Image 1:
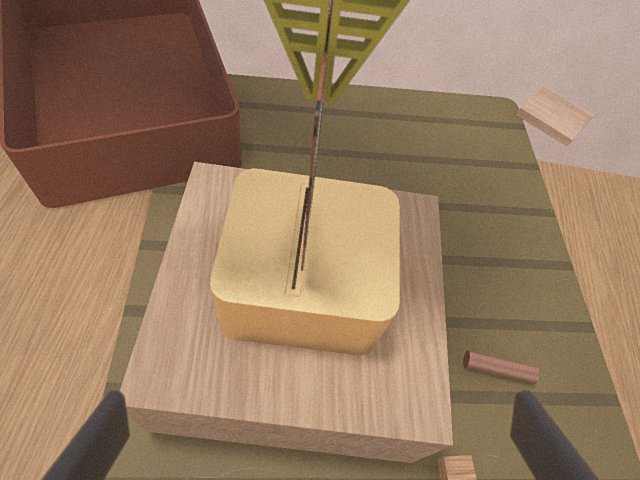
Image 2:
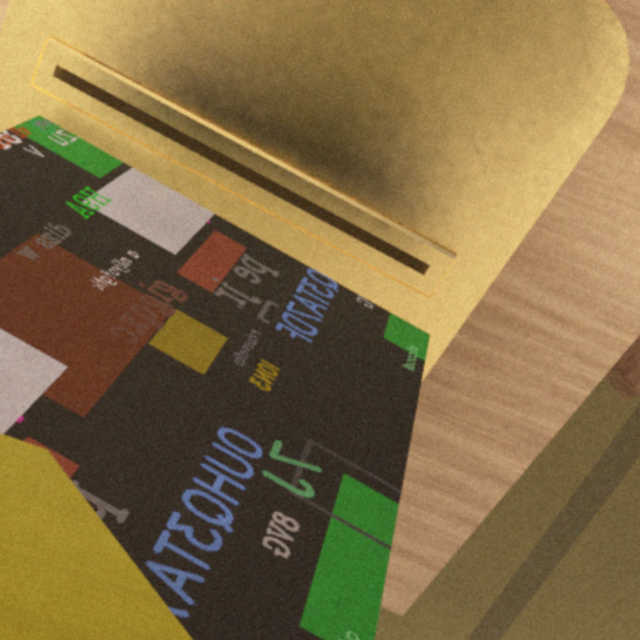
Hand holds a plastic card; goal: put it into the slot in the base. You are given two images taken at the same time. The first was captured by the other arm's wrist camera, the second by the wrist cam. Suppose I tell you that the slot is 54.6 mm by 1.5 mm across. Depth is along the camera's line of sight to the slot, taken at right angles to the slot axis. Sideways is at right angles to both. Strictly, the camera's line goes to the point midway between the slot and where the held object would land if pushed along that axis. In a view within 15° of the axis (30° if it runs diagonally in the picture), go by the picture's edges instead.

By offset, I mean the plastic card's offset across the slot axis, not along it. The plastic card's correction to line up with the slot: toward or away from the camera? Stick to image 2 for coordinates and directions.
Toward

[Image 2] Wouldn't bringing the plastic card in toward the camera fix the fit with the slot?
Yes

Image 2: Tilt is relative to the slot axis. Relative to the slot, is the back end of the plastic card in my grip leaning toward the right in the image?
No

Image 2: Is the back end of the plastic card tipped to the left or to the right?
left

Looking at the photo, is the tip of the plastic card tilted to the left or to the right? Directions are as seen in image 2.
To the right.

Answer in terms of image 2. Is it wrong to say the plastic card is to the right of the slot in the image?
No

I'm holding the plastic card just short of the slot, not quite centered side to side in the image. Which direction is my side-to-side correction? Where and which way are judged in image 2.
Leftward.
